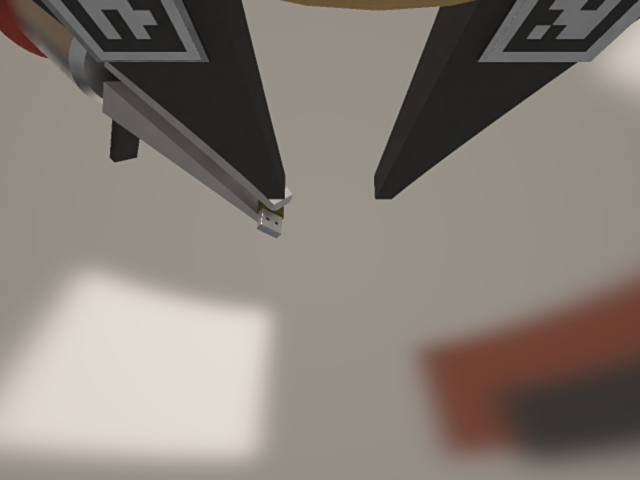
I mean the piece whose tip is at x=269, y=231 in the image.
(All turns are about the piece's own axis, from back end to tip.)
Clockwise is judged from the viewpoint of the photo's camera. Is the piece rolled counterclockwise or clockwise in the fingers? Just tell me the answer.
Clockwise

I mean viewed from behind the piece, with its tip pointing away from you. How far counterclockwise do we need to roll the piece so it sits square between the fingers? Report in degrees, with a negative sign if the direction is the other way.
-9

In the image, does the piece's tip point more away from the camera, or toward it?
Toward
